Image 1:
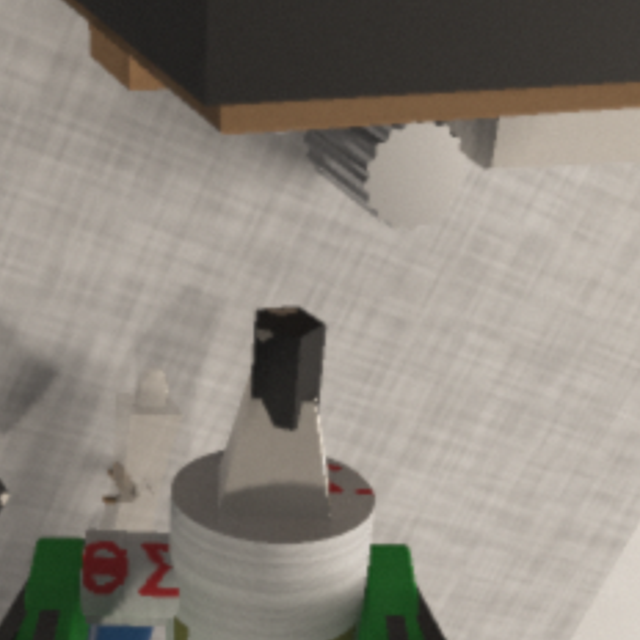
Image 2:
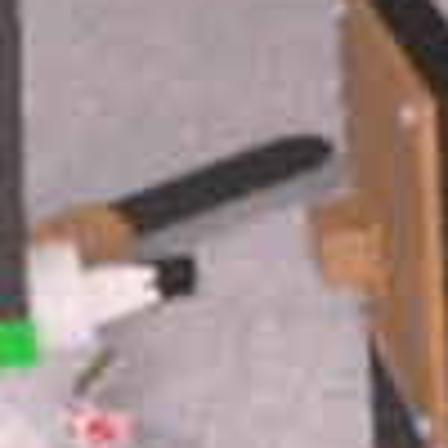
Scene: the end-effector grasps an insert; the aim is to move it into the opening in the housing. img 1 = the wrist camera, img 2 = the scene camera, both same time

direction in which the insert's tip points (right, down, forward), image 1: [0.12, -0.82, -0.56]
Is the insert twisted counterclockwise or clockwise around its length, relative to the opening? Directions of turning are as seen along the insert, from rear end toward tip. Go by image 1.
counterclockwise
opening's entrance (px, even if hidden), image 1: (171, 70)
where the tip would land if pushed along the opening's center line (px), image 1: (299, 81)
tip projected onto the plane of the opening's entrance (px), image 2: (329, 251)
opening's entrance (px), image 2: (315, 246)
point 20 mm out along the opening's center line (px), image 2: (211, 262)
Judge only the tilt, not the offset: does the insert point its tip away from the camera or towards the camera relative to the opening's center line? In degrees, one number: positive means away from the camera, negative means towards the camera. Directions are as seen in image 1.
-2.4
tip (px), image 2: (196, 271)
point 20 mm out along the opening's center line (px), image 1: (169, 267)
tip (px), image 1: (287, 320)
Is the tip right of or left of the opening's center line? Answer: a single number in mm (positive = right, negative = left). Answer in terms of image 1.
+12.1
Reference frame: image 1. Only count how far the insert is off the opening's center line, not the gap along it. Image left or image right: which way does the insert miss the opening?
Image right
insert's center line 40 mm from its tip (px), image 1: (263, 622)
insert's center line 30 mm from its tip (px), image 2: (35, 302)
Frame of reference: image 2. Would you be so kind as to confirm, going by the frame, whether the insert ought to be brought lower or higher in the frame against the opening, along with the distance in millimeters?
Higher, 1.3 mm
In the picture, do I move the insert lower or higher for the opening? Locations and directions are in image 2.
Move it higher in the picture.
